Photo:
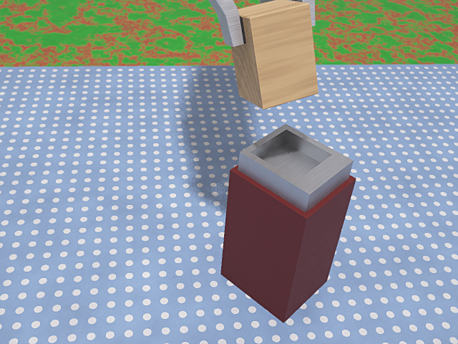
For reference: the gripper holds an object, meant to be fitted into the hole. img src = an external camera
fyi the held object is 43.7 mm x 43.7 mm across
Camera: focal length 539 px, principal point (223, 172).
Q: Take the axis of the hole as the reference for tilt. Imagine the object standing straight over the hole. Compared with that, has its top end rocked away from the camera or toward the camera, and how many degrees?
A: Away from the camera, 12 degrees.
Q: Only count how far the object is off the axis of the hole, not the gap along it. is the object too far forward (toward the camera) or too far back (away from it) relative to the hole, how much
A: too far back, 11.3 mm
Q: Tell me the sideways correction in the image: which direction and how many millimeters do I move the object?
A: Right, 17.2 mm
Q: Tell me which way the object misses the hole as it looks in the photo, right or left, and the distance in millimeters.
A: Left, 17.2 millimeters
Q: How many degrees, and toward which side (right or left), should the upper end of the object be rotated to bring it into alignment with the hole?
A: 16° to the right
